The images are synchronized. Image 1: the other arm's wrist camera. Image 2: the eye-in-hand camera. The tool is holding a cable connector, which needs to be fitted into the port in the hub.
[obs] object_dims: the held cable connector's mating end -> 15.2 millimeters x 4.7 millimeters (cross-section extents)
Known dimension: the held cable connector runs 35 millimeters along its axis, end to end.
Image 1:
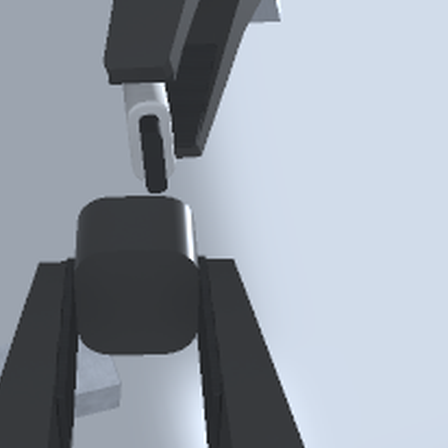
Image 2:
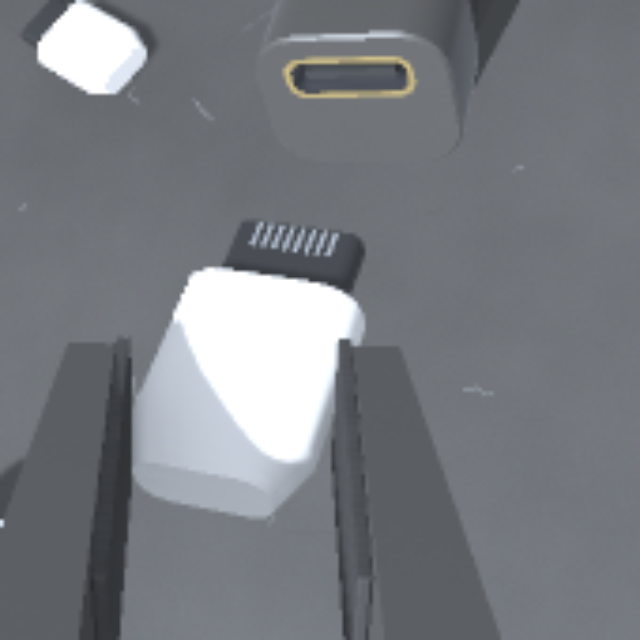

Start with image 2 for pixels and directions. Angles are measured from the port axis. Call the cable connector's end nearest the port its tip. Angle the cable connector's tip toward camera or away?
away

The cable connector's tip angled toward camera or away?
toward

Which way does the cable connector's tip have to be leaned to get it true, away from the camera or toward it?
Away

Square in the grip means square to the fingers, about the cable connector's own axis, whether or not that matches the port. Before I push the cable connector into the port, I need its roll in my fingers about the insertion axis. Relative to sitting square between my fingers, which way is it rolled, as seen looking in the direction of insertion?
Counterclockwise

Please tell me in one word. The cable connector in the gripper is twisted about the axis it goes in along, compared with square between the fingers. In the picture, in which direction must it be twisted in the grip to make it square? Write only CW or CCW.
CW

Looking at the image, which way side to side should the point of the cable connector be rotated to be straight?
Left

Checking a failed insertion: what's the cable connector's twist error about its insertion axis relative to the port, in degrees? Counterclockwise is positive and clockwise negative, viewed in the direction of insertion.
-5°
